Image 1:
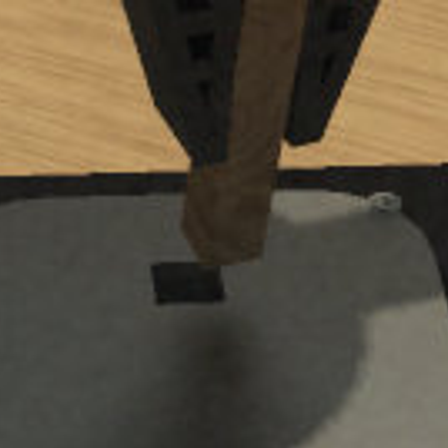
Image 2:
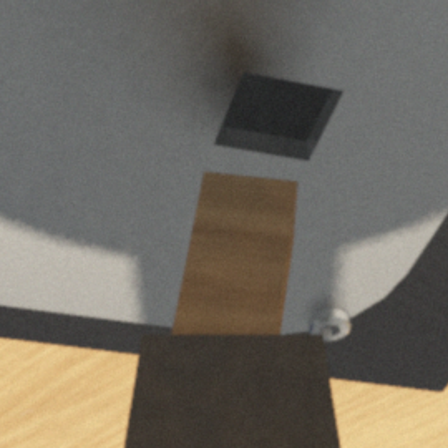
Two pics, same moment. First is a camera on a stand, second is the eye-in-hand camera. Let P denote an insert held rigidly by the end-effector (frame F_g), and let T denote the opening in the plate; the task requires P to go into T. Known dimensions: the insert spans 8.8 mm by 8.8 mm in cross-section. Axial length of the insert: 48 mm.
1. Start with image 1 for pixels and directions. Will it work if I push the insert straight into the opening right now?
No. Swing the insert's back end 4° to the left and 10° further from the camera, pivoting on its tip. Roll it 17° clockwise, as seen from its back end. Move the insert 4 mm to the left and 1 mm further from the camera. Then guide it straight in.

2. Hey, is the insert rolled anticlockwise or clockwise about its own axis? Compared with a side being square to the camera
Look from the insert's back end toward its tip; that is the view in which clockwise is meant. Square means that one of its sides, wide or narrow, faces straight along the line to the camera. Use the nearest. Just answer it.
Anticlockwise

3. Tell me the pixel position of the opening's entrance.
(188, 282)

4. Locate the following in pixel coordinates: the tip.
(220, 243)

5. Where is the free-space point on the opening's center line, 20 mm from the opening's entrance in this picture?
(193, 162)

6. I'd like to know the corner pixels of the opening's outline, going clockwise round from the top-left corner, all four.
(150, 263), (219, 261), (226, 302), (156, 304)

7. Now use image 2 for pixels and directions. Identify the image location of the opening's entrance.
(277, 118)

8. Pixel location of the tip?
(250, 205)

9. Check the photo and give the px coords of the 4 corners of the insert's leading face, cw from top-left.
(204, 169), (298, 179), (294, 239), (205, 229)

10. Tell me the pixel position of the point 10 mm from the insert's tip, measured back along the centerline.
(236, 289)

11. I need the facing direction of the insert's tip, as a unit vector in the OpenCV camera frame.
[0.14, -0.84, 0.52]

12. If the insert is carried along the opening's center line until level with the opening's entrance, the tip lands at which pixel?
(246, 144)

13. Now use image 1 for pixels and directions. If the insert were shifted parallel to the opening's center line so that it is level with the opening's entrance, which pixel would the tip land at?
(218, 289)
